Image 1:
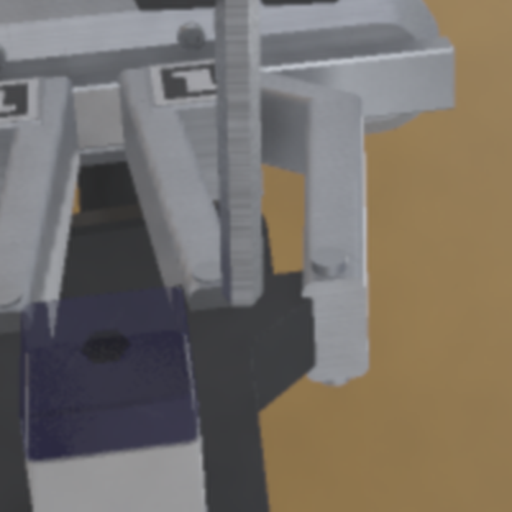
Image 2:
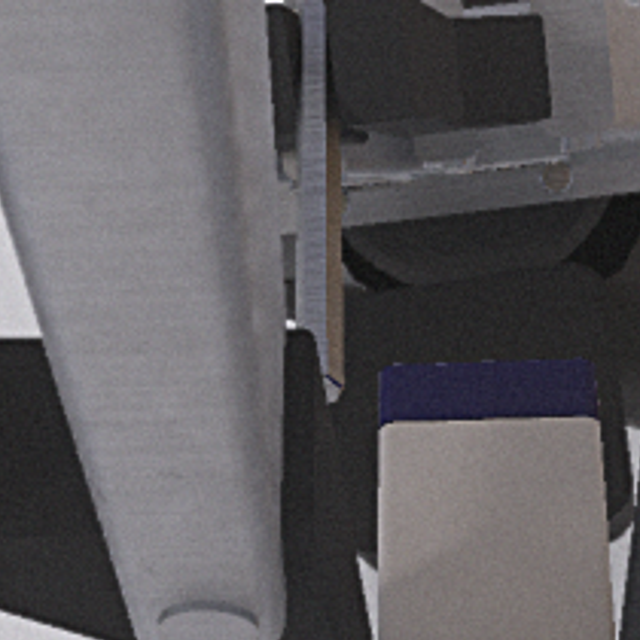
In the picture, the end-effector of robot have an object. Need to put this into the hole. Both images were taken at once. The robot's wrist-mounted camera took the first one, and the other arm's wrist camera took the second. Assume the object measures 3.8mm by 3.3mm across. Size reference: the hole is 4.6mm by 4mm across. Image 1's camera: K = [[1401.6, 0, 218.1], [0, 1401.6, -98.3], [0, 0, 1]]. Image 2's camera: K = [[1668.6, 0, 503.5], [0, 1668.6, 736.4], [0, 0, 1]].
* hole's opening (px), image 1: (104, 345)
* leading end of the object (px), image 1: (241, 295)
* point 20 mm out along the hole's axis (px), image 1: (85, 166)
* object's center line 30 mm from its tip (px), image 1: (236, 9)
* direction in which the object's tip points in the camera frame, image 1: [0.02, 0.91, 0.42]
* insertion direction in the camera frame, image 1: [0.05, 0.90, 0.42]
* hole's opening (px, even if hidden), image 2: (489, 426)
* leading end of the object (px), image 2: (319, 391)
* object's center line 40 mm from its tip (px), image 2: (318, 46)
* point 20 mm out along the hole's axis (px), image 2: (483, 237)
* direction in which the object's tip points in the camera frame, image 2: [0.06, 0.87, -0.50]
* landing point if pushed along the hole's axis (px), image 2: (318, 428)
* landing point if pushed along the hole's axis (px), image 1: (243, 325)
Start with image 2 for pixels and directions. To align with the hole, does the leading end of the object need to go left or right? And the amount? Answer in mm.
right, 13 mm
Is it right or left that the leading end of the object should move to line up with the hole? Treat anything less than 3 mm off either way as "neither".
right
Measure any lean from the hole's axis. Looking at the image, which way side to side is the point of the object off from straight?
Right
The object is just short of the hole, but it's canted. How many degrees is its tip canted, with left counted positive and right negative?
-2°
